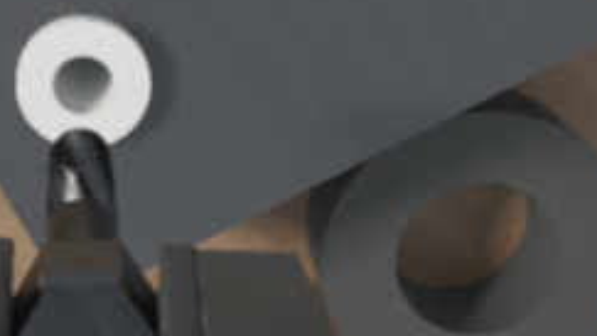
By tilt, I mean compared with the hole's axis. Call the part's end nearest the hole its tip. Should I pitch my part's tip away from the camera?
Yes.

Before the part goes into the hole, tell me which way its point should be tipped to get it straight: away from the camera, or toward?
Away

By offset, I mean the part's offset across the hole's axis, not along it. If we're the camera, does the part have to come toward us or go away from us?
toward us

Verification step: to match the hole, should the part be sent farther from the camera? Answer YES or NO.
NO
